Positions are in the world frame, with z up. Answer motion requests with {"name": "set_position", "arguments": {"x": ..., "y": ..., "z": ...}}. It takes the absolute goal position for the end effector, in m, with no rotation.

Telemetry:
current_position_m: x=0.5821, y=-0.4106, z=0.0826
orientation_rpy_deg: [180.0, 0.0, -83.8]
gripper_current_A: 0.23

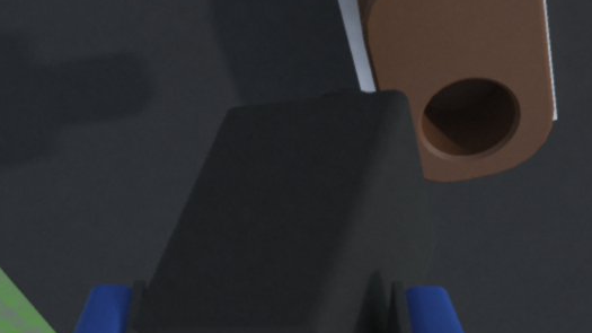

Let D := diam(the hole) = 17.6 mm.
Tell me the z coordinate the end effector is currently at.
0.0826
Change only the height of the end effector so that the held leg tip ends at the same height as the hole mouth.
{"name": "set_position", "arguments": {"x": 0.5821, "y": -0.4106, "z": 0.0723}}
